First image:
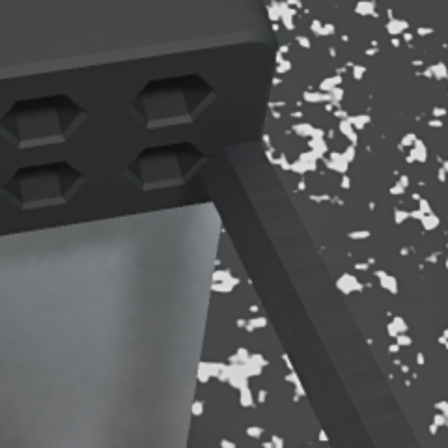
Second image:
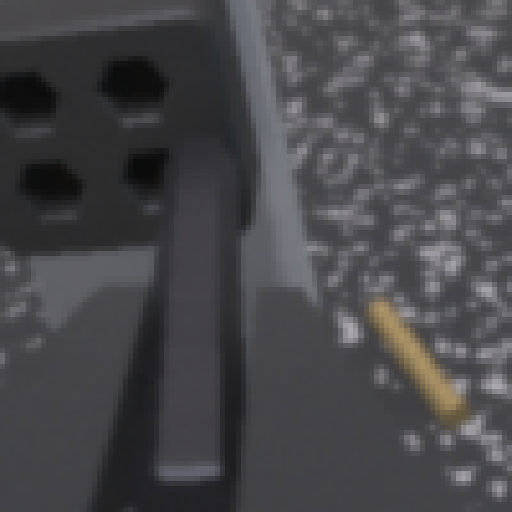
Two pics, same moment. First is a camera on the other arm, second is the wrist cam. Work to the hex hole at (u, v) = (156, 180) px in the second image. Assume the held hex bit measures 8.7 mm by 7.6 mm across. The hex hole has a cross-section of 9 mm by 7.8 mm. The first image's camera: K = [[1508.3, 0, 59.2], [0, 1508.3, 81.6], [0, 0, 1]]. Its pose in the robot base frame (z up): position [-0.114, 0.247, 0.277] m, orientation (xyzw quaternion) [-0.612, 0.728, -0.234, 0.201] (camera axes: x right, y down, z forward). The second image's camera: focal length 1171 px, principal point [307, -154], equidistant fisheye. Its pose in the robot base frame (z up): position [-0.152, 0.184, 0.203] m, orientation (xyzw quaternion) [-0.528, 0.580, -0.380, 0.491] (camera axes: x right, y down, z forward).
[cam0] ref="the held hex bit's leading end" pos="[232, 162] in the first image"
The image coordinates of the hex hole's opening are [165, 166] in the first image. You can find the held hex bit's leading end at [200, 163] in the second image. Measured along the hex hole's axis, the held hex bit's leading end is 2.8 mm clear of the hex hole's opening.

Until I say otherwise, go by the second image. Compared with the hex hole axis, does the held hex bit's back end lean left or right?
Right
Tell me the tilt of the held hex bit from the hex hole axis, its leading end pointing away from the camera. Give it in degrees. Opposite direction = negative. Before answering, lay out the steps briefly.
Leading end at [200, 163]
50 mm back along its center line: [193, 378]
If it were straight, that would be at [138, 439]
The difference has a component of 66.4 px closer to the camera
At about 8.48 px/mm, that's 66.4 / 8.48 = 7.8 mm
Its back end leans asin(7.8 / 50) = 9° that way, so its leading end points farther from the camera
So: 9
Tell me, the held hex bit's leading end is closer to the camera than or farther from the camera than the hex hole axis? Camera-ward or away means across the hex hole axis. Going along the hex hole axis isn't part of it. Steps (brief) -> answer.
The second image: leading end at [200, 163], hex hole at [156, 180]
The first image: leading end at [232, 162], hex hole at [165, 166]
Let g be the gap along the axis, d the offset away from the second image's camera, and s the offset to the right in the second image
s ≈ 4.8 mm
In the second image it looks -3.5 mm out along the axis: 0.52 g + 0.85 d - 0.03 s = -3.5
In the first image it looks 1.5 mm out along the axis: 0.85 g + 0.42 d + 0.3 s = 1.5
Solving: g = 2.9 mm, d = -5.7 mm
So: Closer
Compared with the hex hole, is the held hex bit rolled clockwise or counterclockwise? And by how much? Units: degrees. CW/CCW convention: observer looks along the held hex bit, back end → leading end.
10° clockwise
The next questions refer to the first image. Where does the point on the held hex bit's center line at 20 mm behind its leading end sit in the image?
[304, 305]
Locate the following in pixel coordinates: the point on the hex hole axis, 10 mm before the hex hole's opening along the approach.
[185, 241]
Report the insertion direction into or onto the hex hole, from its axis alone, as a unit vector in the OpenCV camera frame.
[-0.18, -0.80, 0.58]
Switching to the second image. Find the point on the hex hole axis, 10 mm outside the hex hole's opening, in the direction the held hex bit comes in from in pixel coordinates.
[144, 221]
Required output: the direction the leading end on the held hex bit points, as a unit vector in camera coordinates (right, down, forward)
[-0.07, -0.10, 0.99]
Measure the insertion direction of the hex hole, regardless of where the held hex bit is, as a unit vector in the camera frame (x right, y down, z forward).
[0.03, -0.24, 0.97]
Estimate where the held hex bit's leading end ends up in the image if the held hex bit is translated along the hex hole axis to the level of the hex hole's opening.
[203, 152]
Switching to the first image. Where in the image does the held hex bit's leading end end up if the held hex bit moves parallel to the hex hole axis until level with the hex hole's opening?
[226, 141]
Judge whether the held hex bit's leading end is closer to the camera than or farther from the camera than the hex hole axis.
Closer
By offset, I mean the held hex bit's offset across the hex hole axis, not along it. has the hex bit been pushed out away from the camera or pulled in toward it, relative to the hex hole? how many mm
pulled in toward the camera, 1.7 mm
